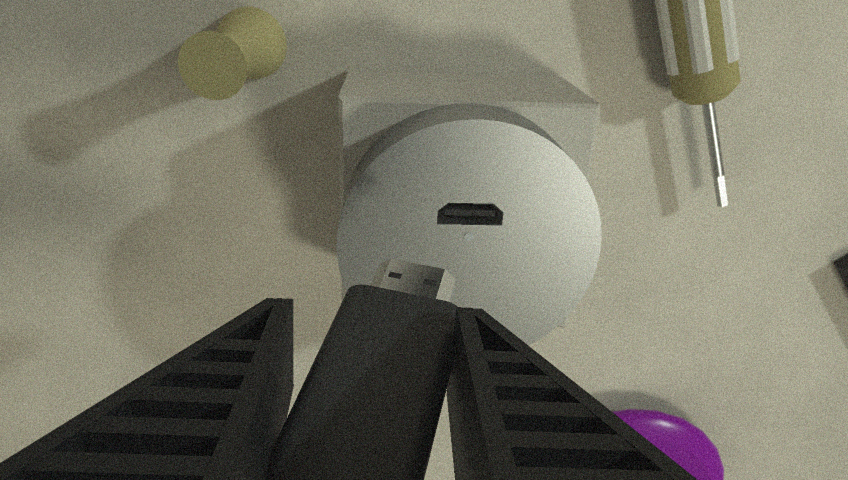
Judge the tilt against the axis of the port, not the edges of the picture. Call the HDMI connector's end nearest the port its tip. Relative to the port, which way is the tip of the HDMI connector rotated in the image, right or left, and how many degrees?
Right, 17.6 degrees

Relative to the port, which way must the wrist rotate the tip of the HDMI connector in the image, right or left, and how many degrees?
Left, 17.6 degrees

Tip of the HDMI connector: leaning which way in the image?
Right

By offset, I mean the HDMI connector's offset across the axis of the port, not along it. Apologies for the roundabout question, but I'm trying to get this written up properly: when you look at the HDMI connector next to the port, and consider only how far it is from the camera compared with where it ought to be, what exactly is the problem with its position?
It's too close to the camera

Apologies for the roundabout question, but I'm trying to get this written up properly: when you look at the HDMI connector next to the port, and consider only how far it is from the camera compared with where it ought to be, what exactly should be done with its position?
Move it farther from the camera

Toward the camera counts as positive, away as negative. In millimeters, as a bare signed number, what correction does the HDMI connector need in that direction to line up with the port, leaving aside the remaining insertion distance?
-2.7

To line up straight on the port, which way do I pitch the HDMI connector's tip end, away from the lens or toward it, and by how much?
Away from the lens, 11.9°

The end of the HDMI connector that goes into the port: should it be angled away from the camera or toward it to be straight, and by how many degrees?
Away from the camera, 11.9°

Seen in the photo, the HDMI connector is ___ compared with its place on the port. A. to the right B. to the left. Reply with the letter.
B

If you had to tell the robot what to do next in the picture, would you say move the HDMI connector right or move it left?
I'd say move it right.

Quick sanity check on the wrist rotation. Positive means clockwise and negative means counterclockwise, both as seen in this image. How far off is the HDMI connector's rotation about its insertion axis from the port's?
2.4°

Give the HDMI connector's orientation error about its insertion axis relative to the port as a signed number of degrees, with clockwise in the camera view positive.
2.4°
